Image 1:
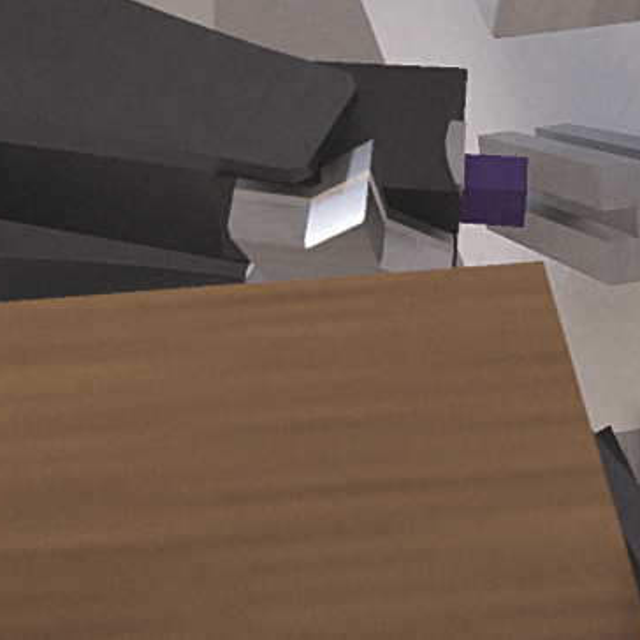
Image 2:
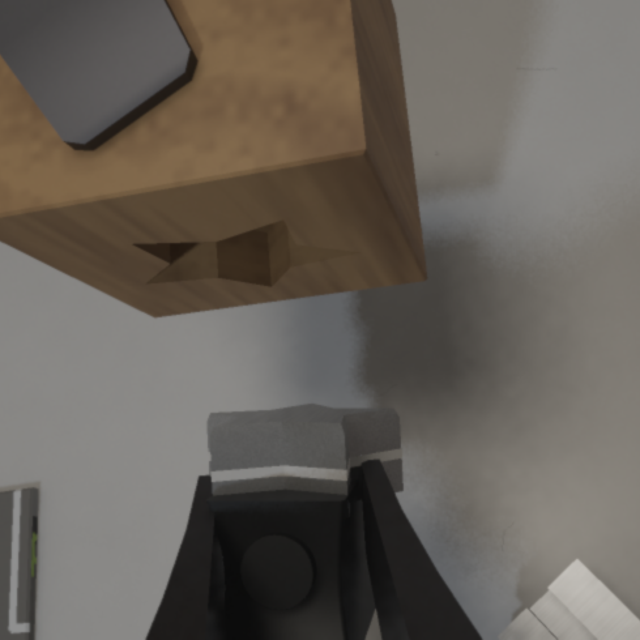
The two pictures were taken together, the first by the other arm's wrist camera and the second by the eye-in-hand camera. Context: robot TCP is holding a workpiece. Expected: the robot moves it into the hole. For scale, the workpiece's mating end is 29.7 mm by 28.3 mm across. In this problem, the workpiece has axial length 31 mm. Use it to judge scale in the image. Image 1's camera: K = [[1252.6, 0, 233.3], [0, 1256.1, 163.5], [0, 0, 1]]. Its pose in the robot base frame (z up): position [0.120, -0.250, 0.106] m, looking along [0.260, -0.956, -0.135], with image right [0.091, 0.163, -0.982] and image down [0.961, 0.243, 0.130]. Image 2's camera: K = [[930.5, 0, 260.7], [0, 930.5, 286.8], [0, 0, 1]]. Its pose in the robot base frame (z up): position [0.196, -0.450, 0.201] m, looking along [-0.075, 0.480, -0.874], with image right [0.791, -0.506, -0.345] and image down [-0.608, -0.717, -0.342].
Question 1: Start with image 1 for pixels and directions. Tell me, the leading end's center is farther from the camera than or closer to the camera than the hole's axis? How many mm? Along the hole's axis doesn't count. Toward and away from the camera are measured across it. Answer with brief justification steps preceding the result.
Image 1: leading end at [328, 284], hole at [271, 416]
Image 2: leading end at [294, 414], hole at [238, 259]
Let g be the gap along the axis, d the offset away from image 1's camera, and s the offset to the right in image 1
s ≈ 8.6 mm
In image 1 it looks 16.1 mm out along the axis: 0.84 g - 0.54 d + 0.02 s = 16.1
In image 2 it looks 6.5 mm across the axis (right is positive): 0.97 d + 0.24 s = 6.5
Solving: g = 21.9 mm, d = 4.6 mm
Answer: farther, 4.6 mm
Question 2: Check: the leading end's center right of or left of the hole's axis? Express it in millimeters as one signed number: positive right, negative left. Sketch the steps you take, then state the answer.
Leading end at [328, 284], hole at [271, 416]
Gap along the axis ≈ 21.9 mm
Pushed straight in, it lands at [347, 430]
Its miss has a component of 74.0 px right
Scale that way ≈ 8.59 px/mm
Offset = 74.0 / 8.59 = 8.6 mm
Answer: 8.6
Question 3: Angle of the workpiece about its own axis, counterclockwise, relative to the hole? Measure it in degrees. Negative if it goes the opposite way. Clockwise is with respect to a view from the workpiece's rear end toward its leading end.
-2
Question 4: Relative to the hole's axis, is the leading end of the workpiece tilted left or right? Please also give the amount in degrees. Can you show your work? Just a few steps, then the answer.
Leading end at [328, 284]
20 mm back along its center line: [344, 165]
If it were straight, that would be at [313, 172]
The difference has a component of 30.4 px right
At about 7.14 px/mm, that's 30.4 / 7.14 = 4.3 mm
Its rear end leans asin(4.3 / 20) = 12° that way, so its leading end points left
Answer: left, 12°
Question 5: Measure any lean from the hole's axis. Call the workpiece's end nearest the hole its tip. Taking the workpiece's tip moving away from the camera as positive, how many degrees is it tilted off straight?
4°
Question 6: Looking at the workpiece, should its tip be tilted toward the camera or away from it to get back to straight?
toward
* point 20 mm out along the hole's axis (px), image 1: [260, 280]
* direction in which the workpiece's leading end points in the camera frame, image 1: [-0.16, 0.77, -0.62]
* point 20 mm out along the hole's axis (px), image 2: [248, 397]
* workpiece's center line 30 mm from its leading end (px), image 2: [304, 620]
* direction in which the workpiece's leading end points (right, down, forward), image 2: [-0.05, -1.00, 0.03]
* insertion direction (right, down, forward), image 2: [-0.07, -0.97, 0.25]
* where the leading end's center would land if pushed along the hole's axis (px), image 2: [282, 270]
